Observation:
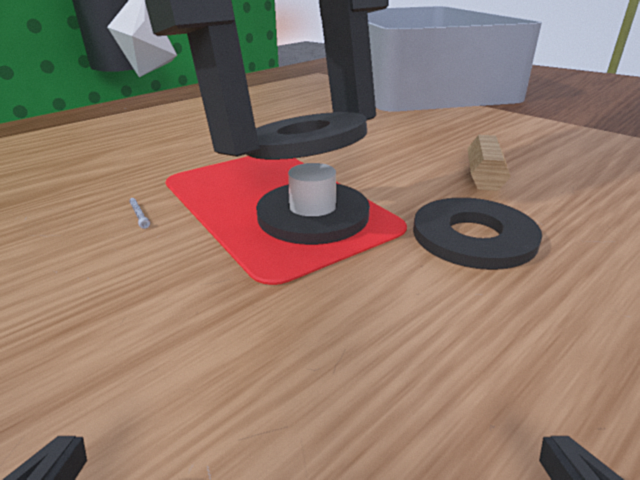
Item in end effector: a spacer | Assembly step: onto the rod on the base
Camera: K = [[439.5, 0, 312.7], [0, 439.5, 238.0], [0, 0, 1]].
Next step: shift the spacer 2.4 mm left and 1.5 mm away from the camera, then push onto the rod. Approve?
Not yet. That move goes the wrong way. Swing the spacer's rear end 8° right and 6° toward the camera, pivoting on its leading end. Move the spacer 2.4 mm right and 1.5 mm away from the camera. Then slide it straight on.
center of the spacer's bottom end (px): (305, 140)
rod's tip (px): (312, 171)
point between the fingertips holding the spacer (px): (301, 135)
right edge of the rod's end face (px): (335, 171)
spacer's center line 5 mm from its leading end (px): (303, 128)
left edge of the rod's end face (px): (288, 172)
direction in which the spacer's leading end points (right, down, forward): [0.15, 0.89, 0.43]
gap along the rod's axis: 14.1 mm
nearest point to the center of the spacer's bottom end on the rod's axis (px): (311, 139)
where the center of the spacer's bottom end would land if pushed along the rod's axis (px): (306, 173)
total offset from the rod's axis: 2.8 mm
